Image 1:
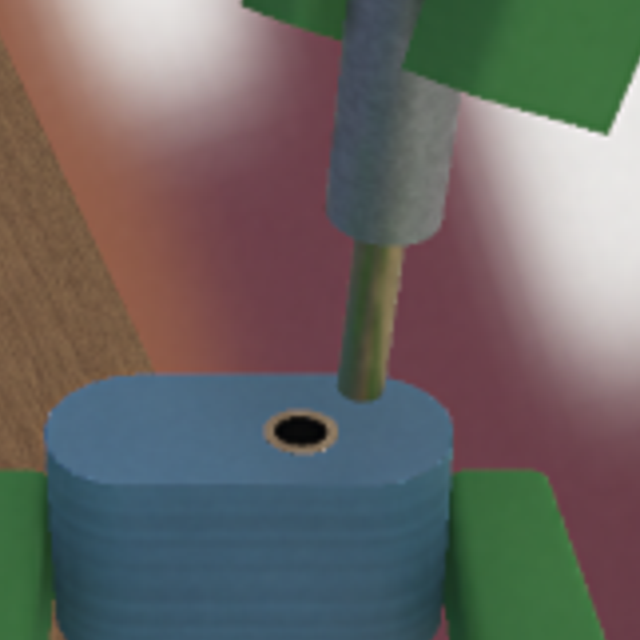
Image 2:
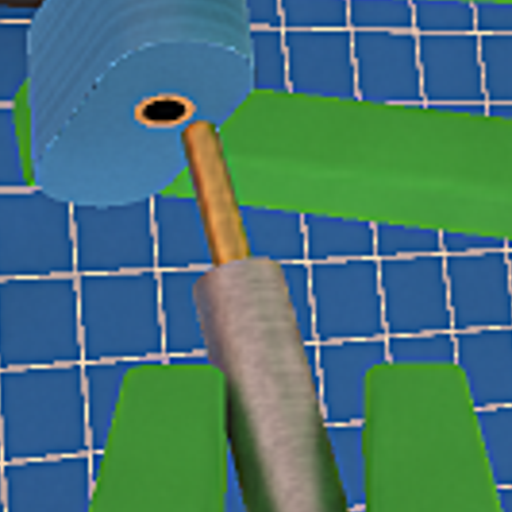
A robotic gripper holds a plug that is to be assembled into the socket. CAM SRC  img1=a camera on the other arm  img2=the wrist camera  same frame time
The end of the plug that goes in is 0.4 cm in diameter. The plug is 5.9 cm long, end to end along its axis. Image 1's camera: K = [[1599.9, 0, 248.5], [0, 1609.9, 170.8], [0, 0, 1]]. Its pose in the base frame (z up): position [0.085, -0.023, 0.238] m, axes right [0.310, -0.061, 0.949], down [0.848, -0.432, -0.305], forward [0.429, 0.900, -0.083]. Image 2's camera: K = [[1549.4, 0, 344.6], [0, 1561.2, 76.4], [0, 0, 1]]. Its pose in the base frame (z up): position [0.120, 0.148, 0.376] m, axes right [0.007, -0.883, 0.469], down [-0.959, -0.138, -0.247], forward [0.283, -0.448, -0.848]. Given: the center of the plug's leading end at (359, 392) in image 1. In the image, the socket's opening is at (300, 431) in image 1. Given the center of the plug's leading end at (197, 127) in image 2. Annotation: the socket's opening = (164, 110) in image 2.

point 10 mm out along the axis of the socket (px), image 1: (302, 330)
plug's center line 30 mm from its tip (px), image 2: (267, 393)
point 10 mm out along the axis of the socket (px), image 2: (171, 192)
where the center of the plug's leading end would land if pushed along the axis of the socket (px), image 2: (193, 89)
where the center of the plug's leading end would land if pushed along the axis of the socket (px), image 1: (358, 439)
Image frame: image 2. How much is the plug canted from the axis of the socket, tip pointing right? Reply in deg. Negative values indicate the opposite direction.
-7
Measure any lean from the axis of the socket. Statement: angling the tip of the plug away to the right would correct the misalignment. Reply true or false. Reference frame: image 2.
true
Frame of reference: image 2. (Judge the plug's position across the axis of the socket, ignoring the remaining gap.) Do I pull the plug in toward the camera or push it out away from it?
Push it out away from the camera, 3.7 mm.
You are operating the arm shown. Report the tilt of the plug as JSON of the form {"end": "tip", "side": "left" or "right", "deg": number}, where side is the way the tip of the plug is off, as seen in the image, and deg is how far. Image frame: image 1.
{"end": "tip", "side": "left", "deg": 4}
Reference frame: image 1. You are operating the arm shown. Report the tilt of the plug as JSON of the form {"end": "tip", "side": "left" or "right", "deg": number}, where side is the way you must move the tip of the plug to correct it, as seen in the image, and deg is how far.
{"end": "tip", "side": "right", "deg": 4}
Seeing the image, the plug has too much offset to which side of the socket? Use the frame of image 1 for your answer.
The right
